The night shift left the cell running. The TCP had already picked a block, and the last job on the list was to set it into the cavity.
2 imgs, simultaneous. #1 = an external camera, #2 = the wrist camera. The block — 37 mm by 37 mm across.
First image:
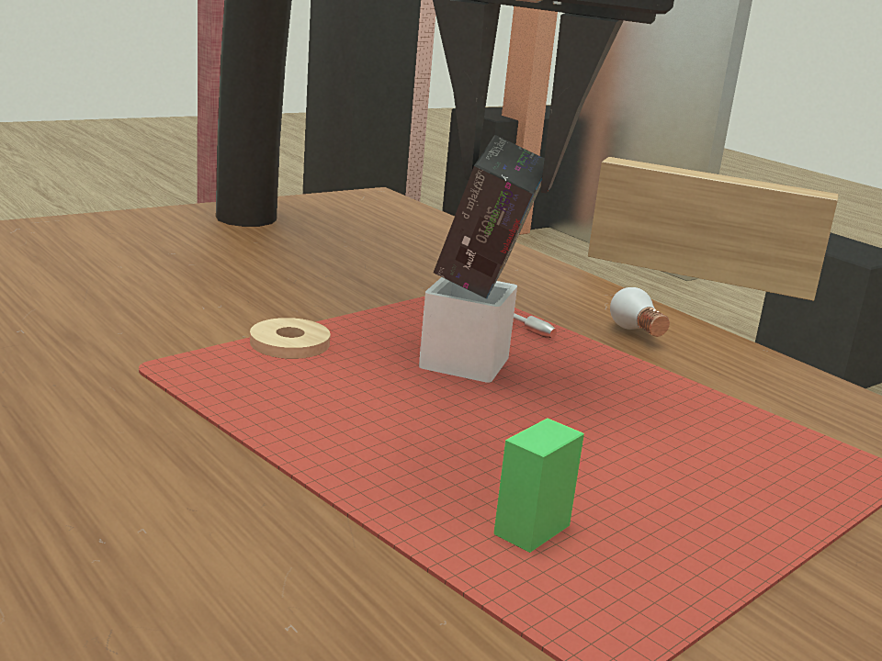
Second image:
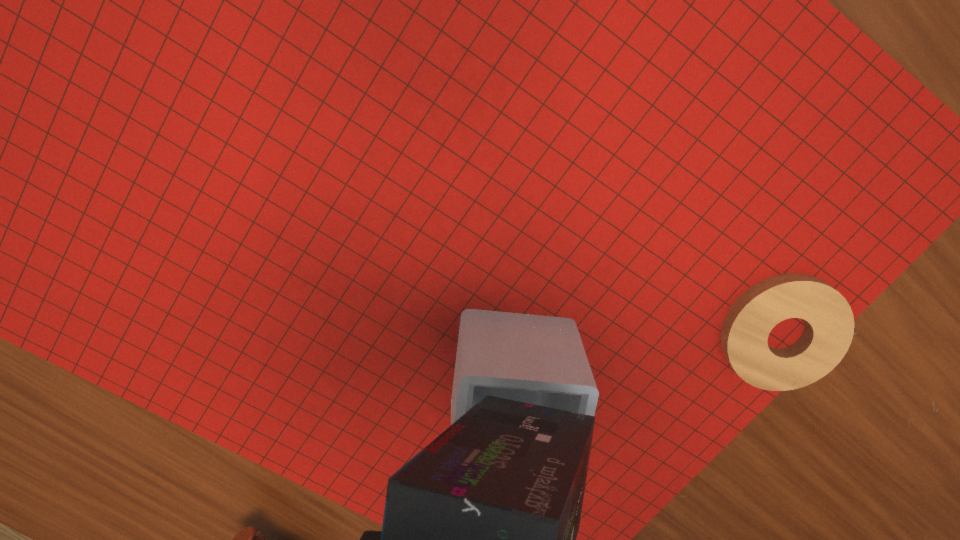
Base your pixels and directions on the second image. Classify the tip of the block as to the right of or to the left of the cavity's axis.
Right
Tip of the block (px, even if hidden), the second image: (532, 458)
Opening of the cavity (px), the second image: (521, 438)

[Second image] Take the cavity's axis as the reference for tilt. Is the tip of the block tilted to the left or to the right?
The tip is tilted to the right.
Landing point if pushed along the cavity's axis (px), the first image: (467, 288)
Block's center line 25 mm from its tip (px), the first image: (481, 241)
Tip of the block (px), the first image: (469, 270)
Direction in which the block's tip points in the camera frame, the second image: [0.26, -0.02, 0.97]
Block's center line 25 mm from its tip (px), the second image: (517, 484)
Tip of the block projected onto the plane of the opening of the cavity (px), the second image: (529, 435)
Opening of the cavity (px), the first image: (472, 288)
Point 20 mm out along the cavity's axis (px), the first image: (475, 258)

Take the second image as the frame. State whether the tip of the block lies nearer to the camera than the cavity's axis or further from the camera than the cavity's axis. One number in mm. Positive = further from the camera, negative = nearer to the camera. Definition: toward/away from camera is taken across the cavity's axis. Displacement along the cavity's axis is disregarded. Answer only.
-0.9

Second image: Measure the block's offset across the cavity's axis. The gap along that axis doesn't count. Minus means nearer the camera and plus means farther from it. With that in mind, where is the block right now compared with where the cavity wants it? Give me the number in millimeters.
-0.9 mm
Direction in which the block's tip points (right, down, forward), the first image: [-0.28, 0.67, 0.69]
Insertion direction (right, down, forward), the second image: [-0.02, -0.39, 0.92]
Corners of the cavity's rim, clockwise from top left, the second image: (474, 389), (582, 398), (564, 484), (462, 476)
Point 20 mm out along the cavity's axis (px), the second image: (525, 477)

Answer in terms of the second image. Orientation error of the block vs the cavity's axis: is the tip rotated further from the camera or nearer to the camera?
Further

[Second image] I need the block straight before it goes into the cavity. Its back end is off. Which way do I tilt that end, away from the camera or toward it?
Away from the camera.
